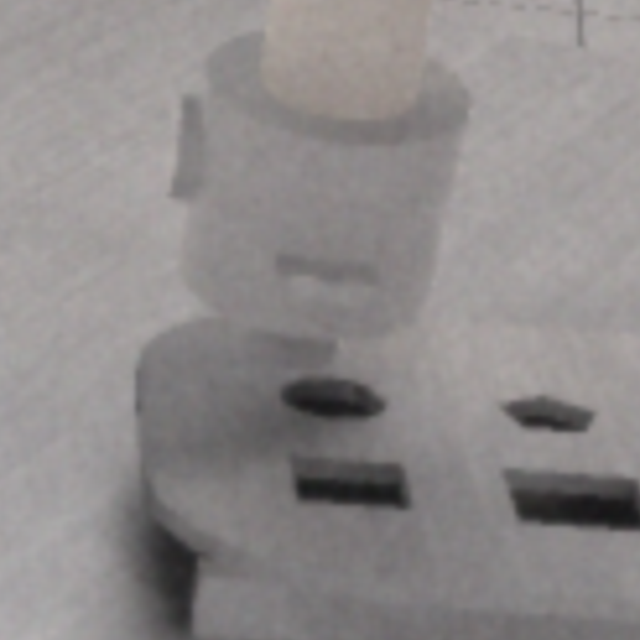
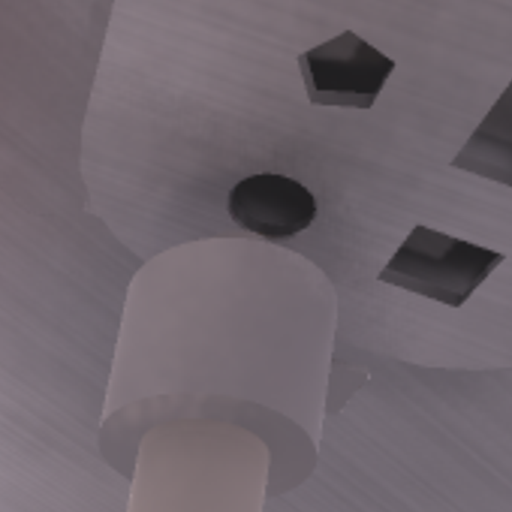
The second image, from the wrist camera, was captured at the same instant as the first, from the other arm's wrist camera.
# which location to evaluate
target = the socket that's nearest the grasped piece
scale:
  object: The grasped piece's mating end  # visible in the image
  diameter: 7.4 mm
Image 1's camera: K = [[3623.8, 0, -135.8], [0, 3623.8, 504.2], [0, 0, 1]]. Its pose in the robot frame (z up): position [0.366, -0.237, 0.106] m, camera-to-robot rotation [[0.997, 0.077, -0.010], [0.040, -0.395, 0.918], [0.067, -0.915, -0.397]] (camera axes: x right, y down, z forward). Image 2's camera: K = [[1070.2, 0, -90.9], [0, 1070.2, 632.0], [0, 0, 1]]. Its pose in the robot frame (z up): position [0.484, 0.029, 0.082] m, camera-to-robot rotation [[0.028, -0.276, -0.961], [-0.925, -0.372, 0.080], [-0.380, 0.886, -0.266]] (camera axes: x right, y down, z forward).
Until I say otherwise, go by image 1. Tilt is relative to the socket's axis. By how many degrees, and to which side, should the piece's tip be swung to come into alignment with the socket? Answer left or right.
3 degrees, right

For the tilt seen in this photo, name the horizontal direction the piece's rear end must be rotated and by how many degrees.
Left, 3°

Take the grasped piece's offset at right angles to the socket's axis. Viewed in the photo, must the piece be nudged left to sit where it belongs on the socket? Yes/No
No

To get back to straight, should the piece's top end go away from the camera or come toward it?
Away

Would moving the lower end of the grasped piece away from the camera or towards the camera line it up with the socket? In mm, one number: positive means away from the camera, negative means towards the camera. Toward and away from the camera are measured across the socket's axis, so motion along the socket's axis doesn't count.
-0.7

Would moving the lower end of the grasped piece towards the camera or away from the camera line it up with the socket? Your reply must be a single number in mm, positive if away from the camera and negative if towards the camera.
-0.7
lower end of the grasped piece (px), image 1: (291, 347)
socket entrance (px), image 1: (332, 398)
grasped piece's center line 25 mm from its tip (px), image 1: (344, 48)
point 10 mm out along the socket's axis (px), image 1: (348, 274)
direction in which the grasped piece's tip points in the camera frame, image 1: [-0.09, 0.84, 0.53]
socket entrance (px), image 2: (271, 208)
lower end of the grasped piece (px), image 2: (238, 254)
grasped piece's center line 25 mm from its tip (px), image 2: (198, 480)
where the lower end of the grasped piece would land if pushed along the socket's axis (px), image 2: (248, 226)
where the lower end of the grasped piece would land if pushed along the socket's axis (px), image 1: (286, 389)
